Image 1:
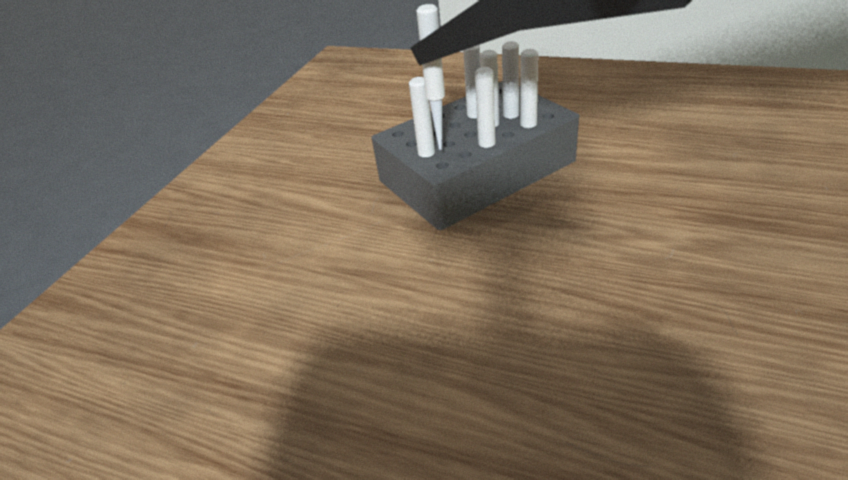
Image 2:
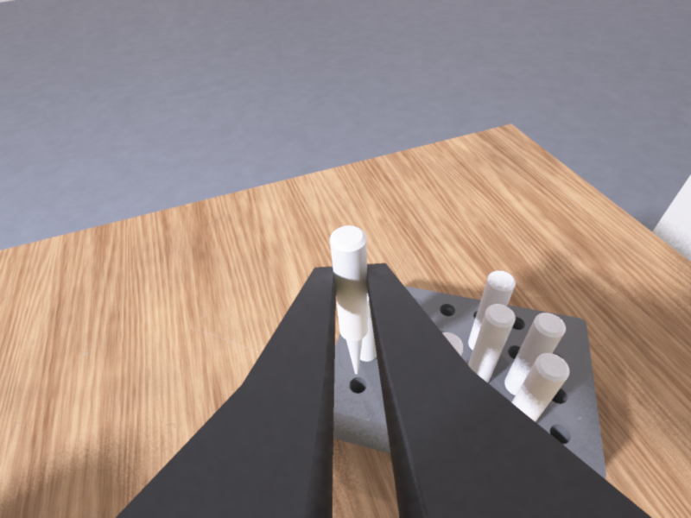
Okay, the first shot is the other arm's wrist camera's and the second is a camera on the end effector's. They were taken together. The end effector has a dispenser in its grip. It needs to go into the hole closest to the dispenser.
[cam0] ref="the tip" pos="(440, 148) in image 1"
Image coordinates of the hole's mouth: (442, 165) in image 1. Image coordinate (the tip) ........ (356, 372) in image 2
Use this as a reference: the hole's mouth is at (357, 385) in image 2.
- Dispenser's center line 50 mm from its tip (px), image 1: (430, 49)
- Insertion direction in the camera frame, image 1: [0.11, 0.76, 0.64]
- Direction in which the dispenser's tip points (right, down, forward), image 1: [0.10, 0.76, 0.64]
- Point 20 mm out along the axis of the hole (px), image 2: (355, 358)
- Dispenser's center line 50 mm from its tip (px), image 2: (351, 284)
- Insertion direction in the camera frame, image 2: [0.05, 0.68, 0.73]
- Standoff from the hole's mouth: 9.7 mm
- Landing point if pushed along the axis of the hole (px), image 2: (357, 384)
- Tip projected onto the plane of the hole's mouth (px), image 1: (442, 165)
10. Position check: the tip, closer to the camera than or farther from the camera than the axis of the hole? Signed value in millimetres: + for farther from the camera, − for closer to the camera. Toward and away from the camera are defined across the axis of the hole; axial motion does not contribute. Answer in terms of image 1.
0.0
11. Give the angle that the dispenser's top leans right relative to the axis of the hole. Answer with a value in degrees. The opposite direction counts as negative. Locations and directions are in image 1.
0
